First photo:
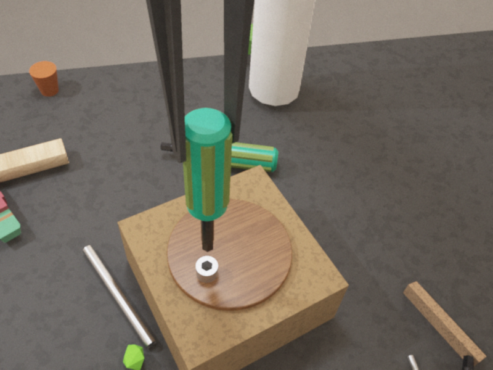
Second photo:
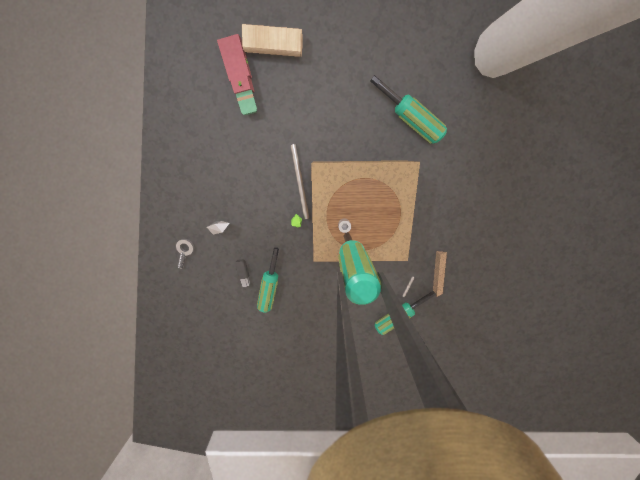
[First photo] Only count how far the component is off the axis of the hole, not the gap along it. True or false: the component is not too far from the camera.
True
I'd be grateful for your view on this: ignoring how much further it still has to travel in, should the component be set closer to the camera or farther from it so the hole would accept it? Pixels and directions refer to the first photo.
farther
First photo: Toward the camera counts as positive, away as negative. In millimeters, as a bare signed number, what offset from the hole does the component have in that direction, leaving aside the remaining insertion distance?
1.6
